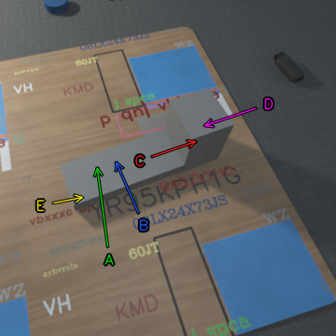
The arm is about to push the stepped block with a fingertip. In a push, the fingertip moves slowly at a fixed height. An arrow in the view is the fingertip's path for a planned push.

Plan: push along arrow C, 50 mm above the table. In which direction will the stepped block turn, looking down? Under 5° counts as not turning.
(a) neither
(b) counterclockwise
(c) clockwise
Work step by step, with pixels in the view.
The push goes from (151, 156) to (195, 141).
In the view, it goes mostly right.
The center of mass is at (165, 146). Projected to the push's height, it's at (168, 130).
The push's line passes below the center of mass.
Pushing right, below the center of mass, turns it counterclockwise.
Answer: b
